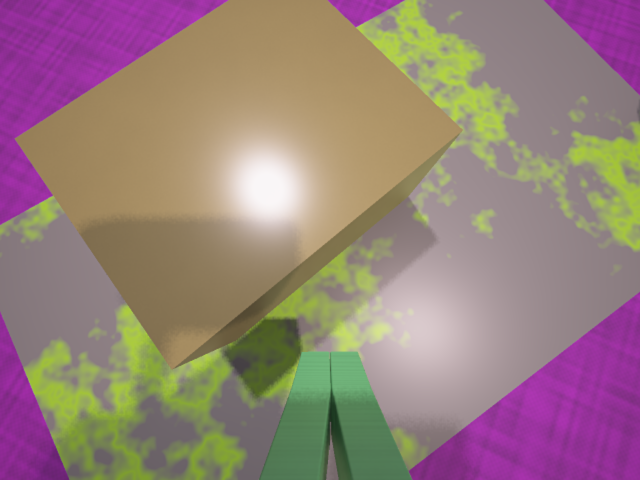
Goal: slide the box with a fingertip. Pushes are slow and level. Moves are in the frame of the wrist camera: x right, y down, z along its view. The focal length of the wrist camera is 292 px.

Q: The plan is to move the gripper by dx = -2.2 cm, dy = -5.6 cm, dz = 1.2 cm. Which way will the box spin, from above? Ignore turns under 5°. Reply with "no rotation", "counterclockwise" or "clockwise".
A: no rotation

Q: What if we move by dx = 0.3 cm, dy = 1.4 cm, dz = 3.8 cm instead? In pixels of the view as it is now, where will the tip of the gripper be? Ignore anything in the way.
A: [332, 368]

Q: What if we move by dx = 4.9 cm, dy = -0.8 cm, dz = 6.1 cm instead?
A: [413, 309]

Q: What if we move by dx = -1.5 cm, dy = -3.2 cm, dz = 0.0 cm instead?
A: [286, 283]

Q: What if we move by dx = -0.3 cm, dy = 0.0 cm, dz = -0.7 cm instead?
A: [321, 385]

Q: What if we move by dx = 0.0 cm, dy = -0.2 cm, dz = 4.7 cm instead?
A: [326, 328]

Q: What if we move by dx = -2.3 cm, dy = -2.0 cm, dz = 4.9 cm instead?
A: [282, 292]
